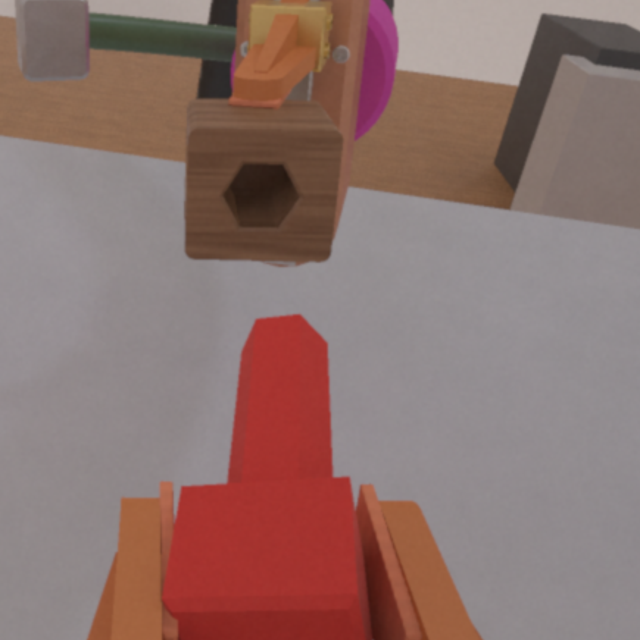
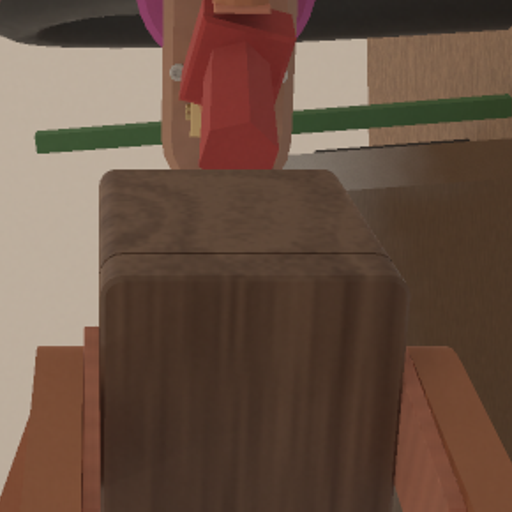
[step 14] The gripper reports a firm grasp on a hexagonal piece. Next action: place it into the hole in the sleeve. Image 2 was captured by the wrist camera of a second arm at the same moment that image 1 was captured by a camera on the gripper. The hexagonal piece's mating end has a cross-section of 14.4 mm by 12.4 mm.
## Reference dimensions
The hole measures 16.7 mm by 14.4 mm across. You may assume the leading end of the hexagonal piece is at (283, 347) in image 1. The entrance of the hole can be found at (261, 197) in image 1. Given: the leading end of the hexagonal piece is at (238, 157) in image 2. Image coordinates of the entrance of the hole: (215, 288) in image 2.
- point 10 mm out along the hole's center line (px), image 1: (265, 212)
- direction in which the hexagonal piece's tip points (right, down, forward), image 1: [0.17, -0.51, 0.84]
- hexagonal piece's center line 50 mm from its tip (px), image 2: (236, 56)
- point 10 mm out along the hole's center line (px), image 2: (207, 254)
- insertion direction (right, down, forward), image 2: [0.00, 0.25, -0.97]
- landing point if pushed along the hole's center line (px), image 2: (291, 288)
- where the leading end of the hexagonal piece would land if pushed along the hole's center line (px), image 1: (258, 239)
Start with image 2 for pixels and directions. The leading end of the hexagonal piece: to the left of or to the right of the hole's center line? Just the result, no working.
right
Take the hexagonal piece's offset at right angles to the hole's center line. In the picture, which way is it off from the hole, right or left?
right
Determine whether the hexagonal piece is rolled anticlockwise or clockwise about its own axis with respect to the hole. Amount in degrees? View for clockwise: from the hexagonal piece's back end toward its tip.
anticlockwise, 13.6°
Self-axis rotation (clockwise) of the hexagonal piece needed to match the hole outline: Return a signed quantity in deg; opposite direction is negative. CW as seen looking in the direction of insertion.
13.6
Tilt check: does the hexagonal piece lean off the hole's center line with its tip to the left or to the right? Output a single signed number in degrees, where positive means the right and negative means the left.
-8.8
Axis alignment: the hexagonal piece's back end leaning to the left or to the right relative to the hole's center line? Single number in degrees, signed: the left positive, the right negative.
-8.8
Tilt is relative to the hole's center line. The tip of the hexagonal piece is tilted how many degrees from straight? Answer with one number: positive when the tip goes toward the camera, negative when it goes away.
-4.5°
